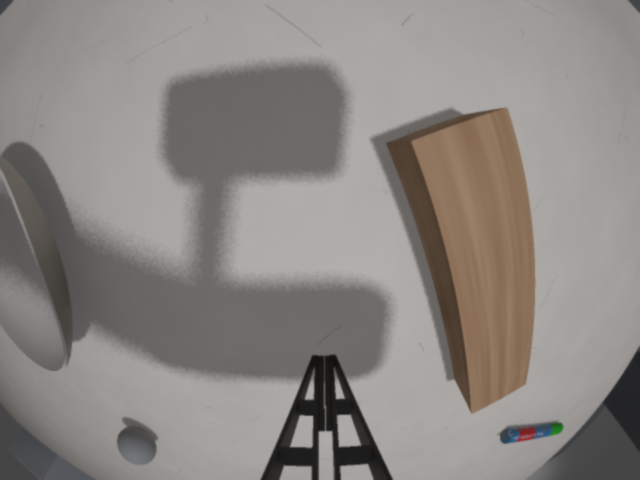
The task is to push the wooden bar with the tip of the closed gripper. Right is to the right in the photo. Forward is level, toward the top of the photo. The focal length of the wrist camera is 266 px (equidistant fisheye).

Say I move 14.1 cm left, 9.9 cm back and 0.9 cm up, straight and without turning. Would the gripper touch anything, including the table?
No.

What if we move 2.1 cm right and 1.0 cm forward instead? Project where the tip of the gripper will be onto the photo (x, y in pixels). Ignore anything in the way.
(373, 340)
